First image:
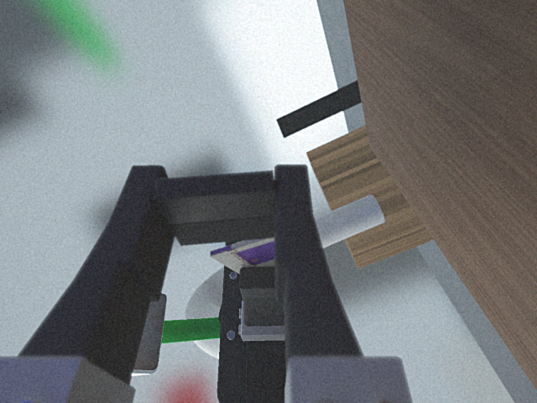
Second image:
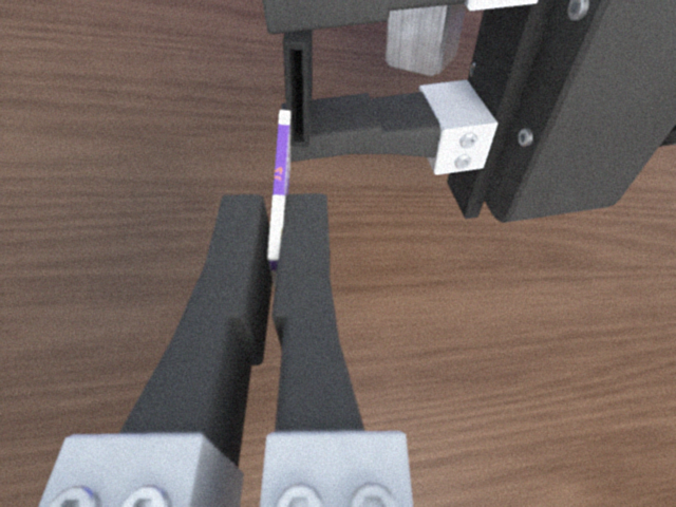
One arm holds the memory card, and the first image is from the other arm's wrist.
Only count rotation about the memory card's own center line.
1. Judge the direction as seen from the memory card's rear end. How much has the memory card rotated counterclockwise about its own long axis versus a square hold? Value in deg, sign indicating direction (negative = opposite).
-8
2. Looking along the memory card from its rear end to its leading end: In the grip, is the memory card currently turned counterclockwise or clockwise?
Clockwise
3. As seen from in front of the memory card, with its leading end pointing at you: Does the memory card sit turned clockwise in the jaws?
No
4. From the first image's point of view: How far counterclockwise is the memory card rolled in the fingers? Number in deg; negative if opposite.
8
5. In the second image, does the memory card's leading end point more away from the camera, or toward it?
Away
